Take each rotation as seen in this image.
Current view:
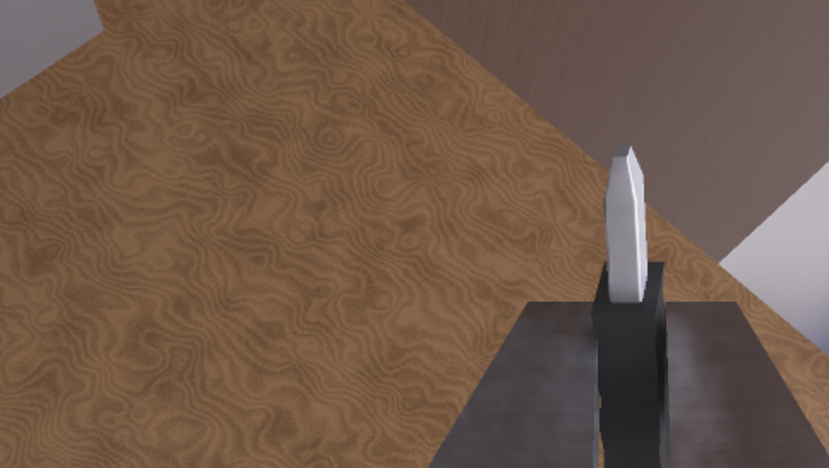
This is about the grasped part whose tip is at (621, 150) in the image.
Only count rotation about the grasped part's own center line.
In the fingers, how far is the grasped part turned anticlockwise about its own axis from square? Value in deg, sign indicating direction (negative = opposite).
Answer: -6
